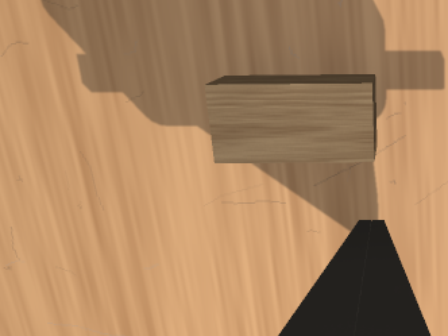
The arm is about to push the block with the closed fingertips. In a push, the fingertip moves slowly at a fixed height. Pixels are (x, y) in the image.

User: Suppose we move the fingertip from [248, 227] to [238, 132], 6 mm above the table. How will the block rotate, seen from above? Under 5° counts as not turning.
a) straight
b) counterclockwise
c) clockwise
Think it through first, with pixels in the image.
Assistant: In the image, it goes mostly up.
The center of mass is at [297, 117].
The push's line passes left of the center of mass.
Pushing up, left of the center of mass, turns it clockwise.
Answer: c
